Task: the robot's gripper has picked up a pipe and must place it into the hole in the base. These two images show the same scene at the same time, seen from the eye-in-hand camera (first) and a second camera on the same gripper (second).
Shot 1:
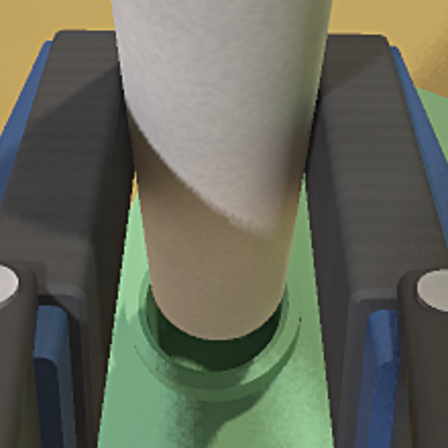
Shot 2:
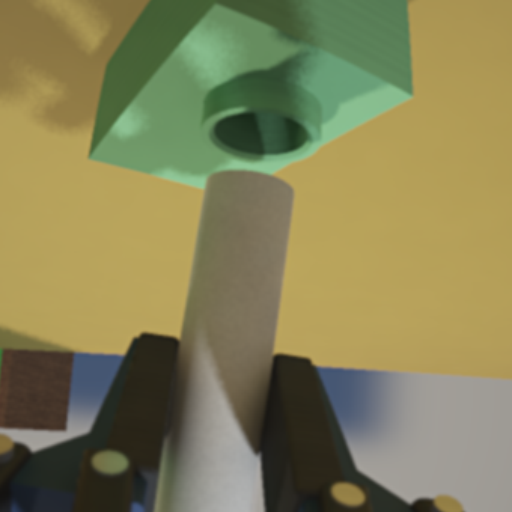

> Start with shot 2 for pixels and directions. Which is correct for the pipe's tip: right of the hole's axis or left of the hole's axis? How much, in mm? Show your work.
Tip at (250, 188), hole at (260, 138)
Gap along the axis ≈ 12.1 mm
Pushed straight in, it lands at (254, 137)
Its miss has a component of 6.3 px left
Scale that way ≈ 4.75 px/mm
Offset = 6.3 / 4.75 = 1.3 mm
Final answer: left, 1.3 mm

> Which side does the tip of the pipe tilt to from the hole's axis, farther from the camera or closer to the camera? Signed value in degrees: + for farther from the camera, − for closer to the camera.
-1

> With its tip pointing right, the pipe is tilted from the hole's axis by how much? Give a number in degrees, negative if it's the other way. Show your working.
Tip at (250, 188)
50 mm back along its center line: (213, 432)
If it were straight, that would be at (228, 434)
The difference has a component of 15.1 px left
At about 5.22 px/mm, that's 15.1 / 5.22 = 2.9 mm
Its tail end leans asin(2.9 / 50) = 3° that way, so its tip points right
Final answer: 3
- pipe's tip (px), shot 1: (218, 274)
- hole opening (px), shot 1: (213, 301)
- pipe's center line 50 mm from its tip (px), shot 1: (220, 91)
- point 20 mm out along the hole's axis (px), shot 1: (204, 254)
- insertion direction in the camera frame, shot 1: [0.04, 0.45, 0.89]
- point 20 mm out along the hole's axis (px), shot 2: (253, 224)
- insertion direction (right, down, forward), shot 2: [0.09, -0.99, 0.07]
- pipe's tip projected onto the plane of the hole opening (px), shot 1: (222, 301)
